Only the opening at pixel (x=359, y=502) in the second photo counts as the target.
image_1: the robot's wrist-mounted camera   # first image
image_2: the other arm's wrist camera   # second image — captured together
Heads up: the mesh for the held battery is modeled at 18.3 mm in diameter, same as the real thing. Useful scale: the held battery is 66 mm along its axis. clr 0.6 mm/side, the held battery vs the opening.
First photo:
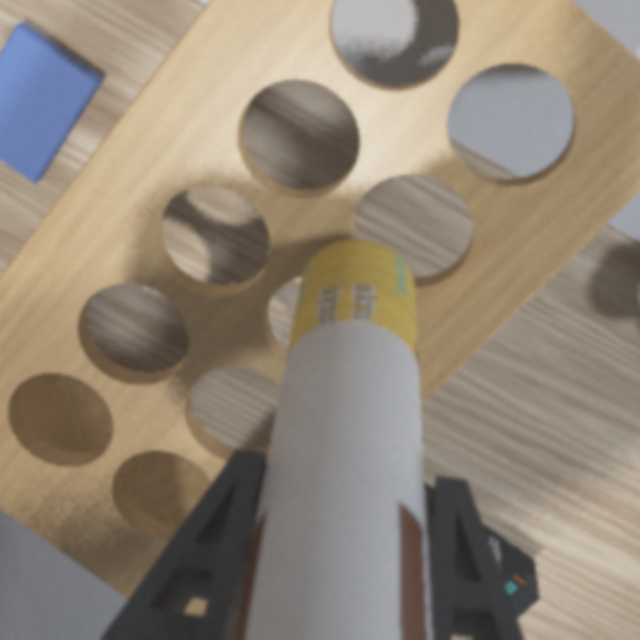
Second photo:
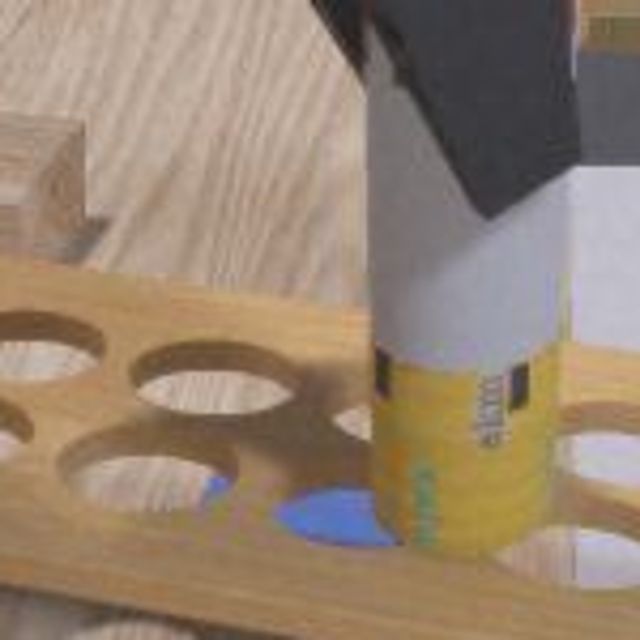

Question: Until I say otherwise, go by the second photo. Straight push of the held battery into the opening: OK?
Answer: No. Swing the held battery's back end 5° right and 7° farther from the camera, pivoting on its tip. Shift the held battery 10 mm left and 1 mm farther from the camera. Then slide it straight in.
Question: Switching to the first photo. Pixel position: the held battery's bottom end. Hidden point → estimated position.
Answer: (357, 287)
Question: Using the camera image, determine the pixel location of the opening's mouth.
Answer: (321, 328)
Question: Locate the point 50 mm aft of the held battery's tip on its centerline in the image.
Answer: (338, 578)
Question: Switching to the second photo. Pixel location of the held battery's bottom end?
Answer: (462, 504)
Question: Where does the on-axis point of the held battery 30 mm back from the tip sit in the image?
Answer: (466, 226)
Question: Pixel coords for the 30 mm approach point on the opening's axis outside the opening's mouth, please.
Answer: (382, 212)
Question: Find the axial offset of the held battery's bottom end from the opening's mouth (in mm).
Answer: 1 mm
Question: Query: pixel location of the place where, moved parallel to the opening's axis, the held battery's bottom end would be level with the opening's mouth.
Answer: (460, 516)
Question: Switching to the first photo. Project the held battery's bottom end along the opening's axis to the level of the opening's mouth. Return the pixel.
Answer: (358, 283)
